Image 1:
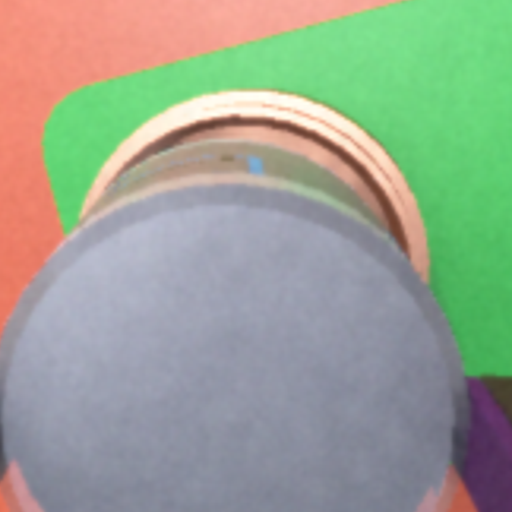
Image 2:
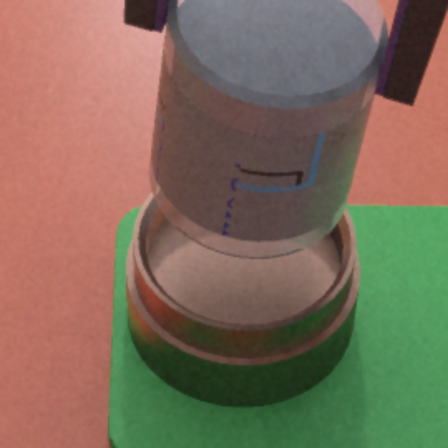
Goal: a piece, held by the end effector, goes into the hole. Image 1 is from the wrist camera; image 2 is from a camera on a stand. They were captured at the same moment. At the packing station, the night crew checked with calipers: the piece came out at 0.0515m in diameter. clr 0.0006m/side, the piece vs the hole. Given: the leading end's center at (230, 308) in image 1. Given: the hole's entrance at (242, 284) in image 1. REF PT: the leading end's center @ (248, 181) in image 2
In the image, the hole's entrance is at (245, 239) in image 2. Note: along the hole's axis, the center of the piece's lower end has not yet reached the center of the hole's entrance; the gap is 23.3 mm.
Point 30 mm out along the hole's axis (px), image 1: (225, 319)
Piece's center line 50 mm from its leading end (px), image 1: (227, 399)
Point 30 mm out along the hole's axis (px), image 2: (249, 165)
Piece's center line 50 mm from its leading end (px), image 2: (273, 51)
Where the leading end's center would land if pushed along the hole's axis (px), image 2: (245, 238)
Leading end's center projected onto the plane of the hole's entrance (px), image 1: (242, 282)
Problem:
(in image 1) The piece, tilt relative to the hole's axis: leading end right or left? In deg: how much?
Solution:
Left, 5 deg
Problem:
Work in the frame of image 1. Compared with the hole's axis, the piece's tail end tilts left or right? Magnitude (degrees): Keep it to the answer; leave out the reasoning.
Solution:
Right, 5 deg
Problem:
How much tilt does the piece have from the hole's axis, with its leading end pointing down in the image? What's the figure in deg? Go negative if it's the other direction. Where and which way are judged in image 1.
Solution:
-1
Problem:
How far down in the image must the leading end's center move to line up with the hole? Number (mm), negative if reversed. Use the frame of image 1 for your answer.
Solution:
0.4
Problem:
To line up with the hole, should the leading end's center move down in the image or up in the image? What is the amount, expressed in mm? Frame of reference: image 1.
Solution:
Down, 0.4 mm
